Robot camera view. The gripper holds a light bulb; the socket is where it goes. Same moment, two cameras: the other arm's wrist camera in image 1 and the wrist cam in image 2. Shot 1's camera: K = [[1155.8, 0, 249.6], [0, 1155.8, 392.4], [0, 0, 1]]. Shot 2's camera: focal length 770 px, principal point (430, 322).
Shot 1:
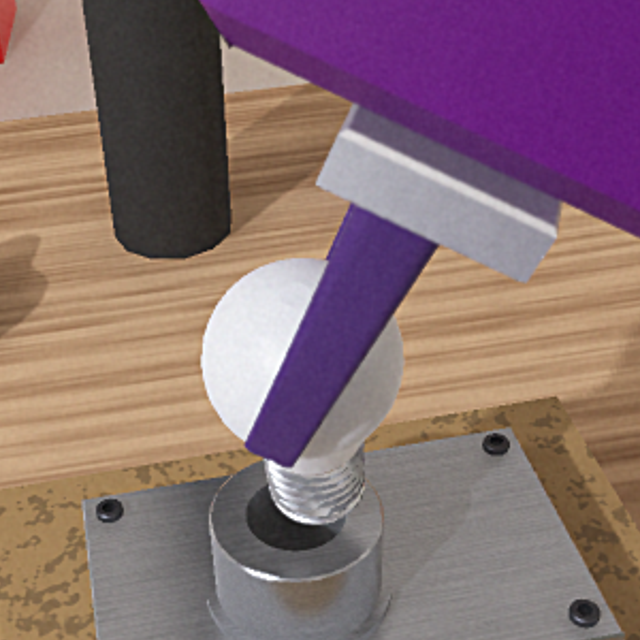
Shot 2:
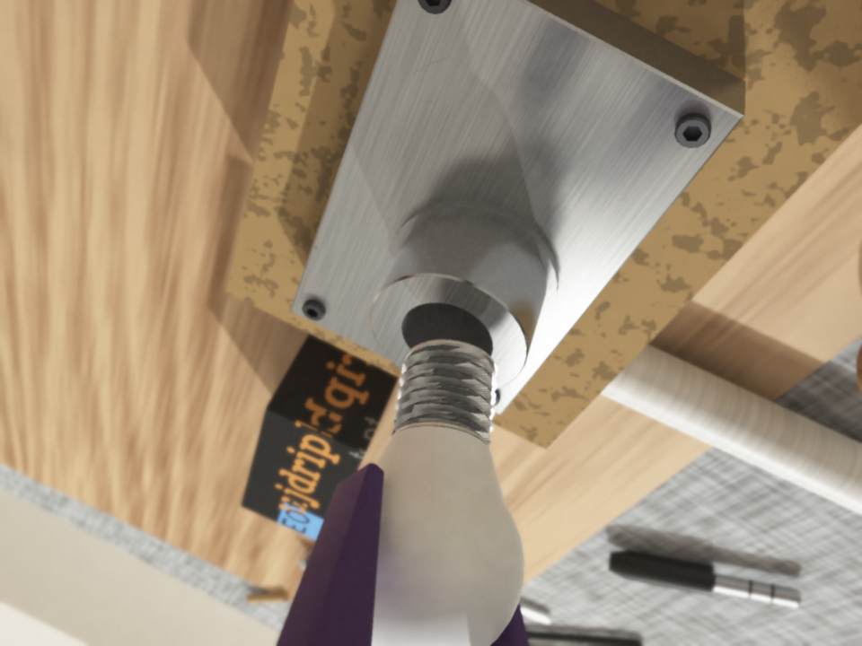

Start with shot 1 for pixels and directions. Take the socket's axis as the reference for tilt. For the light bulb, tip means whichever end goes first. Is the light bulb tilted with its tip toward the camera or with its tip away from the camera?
It's tilted 14° with its tip away from the camera.

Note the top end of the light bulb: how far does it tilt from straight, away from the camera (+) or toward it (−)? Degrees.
-14°

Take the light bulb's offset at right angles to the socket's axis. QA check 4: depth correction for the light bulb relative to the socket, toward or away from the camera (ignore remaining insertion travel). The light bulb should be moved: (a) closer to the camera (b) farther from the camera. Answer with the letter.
b

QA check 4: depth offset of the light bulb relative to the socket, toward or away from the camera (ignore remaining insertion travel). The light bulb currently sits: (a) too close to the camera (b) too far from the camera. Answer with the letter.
a

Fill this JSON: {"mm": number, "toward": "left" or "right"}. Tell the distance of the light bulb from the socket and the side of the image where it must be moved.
{"mm": 3.9, "toward": "left"}

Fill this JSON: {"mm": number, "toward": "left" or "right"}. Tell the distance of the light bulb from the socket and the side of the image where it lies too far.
{"mm": 3.9, "toward": "right"}

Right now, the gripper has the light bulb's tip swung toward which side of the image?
Right
